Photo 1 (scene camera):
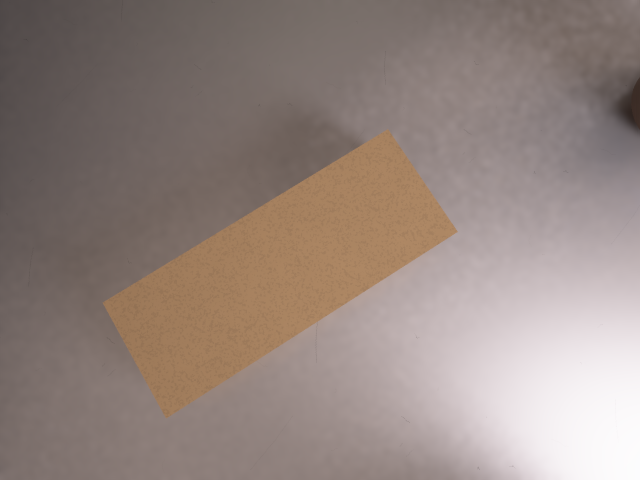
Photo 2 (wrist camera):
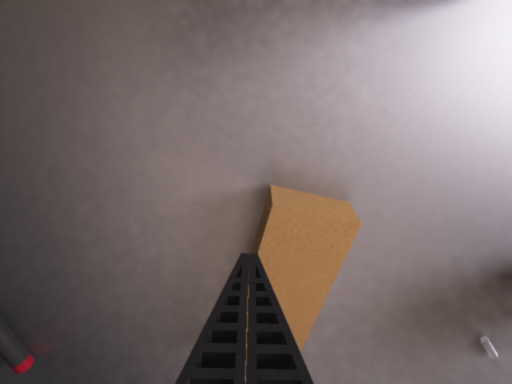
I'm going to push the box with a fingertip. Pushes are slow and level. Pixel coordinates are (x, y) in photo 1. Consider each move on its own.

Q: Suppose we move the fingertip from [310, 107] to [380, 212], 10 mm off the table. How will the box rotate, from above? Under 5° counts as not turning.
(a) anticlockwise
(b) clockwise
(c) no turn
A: b

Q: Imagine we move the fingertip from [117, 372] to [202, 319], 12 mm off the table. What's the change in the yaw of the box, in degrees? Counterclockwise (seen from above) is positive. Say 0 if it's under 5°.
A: 0

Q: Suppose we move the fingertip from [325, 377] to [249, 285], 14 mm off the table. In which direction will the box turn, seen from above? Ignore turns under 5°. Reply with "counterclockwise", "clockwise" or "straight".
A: clockwise

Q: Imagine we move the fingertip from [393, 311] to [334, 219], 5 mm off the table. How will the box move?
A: It slides, and turns counterclockwise by about 30° (seen from above).

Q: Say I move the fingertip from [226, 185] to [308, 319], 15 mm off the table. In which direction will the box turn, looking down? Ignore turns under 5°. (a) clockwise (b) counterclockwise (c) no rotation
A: b

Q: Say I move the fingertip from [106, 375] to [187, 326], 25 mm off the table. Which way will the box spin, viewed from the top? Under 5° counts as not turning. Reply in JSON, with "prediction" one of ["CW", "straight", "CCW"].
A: {"prediction": "straight"}
